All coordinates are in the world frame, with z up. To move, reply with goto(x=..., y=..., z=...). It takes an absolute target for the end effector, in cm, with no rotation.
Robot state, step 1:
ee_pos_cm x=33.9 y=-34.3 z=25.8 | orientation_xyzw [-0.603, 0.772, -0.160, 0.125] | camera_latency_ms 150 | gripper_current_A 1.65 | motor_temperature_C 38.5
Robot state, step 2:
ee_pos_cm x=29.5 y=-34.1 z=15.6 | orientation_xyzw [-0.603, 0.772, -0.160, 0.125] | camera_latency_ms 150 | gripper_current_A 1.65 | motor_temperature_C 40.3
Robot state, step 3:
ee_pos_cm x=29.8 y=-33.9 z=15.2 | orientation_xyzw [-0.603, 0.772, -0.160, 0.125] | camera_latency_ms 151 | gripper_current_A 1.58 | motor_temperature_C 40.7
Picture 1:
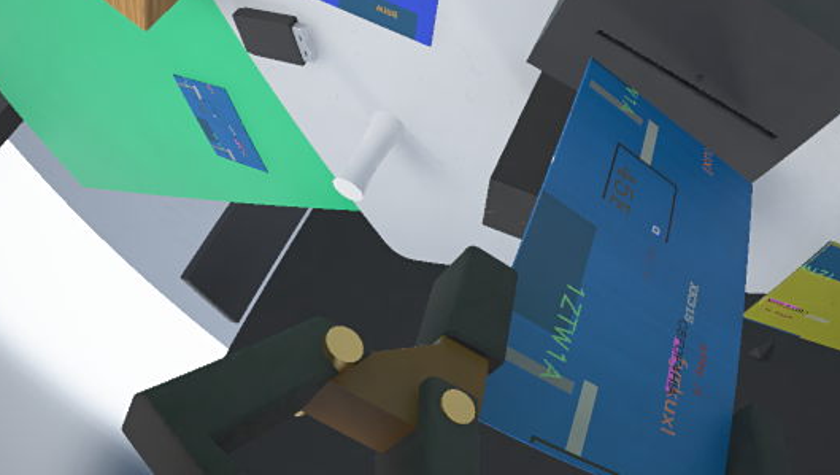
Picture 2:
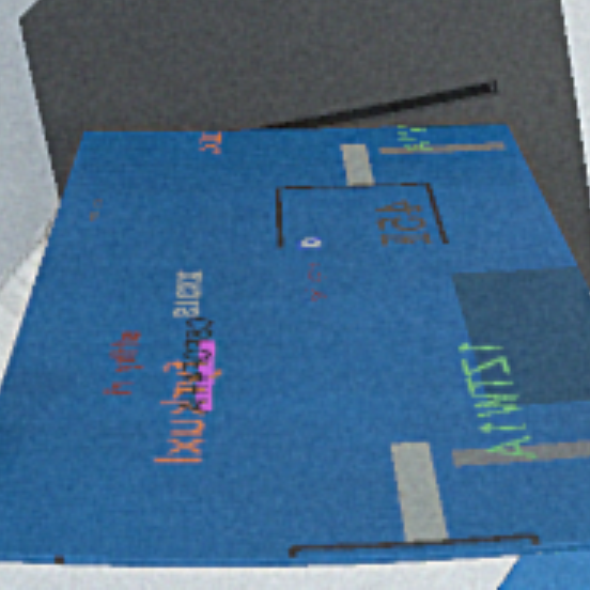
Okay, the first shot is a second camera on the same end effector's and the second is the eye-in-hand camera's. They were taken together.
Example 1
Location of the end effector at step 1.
x=33.9 y=-34.3 z=25.8
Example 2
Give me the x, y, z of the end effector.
x=29.8 y=-33.9 z=15.2
